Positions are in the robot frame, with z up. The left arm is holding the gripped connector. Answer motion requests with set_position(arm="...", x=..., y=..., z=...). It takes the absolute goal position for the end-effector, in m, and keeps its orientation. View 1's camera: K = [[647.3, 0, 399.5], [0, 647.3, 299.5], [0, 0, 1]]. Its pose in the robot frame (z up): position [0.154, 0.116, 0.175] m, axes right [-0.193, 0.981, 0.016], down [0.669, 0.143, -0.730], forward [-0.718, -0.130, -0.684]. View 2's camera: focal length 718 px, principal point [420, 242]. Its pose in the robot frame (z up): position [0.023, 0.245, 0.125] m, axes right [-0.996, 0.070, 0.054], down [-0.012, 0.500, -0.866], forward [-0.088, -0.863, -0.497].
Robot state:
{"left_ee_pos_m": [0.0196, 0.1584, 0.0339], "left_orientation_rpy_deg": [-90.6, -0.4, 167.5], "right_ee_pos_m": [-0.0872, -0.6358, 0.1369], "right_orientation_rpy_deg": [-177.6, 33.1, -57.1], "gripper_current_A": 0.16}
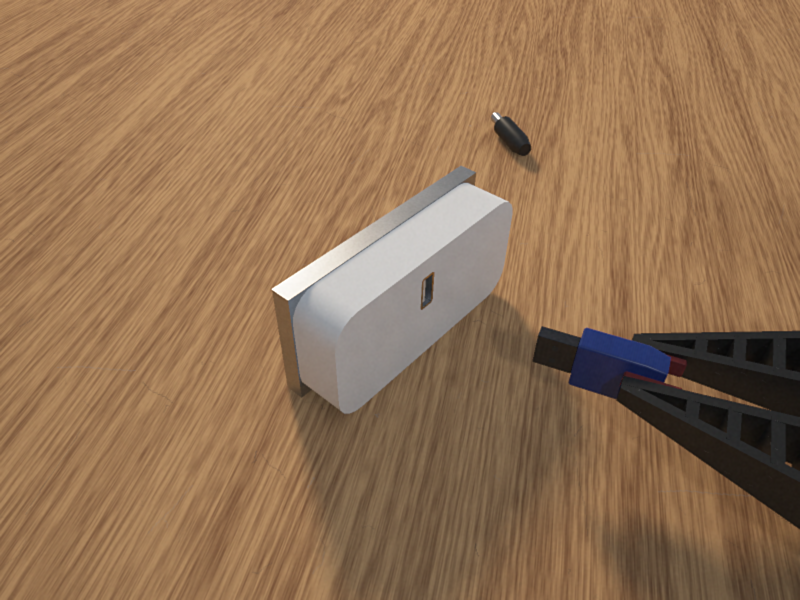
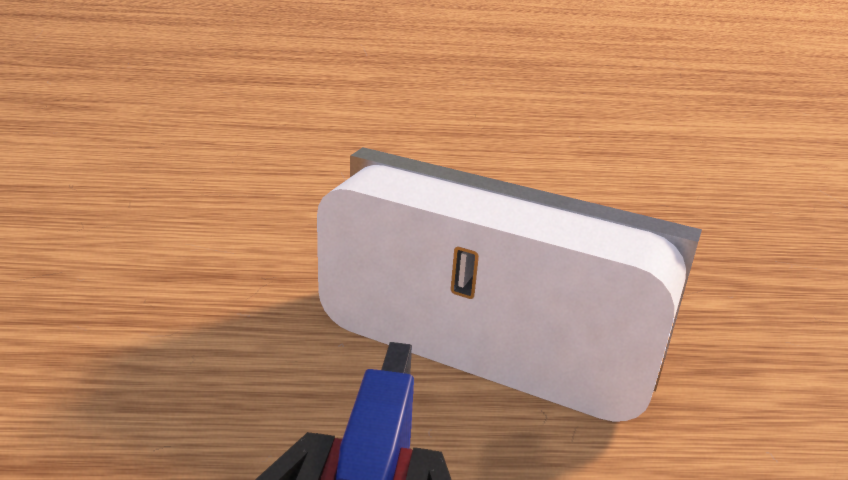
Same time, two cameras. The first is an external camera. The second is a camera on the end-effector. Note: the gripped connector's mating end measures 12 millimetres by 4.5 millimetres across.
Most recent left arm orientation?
[-90.6, -0.4, 167.5]

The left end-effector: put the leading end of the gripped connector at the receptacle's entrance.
set_position(arm="left", x=0.0019, y=0.1218, z=0.0329)
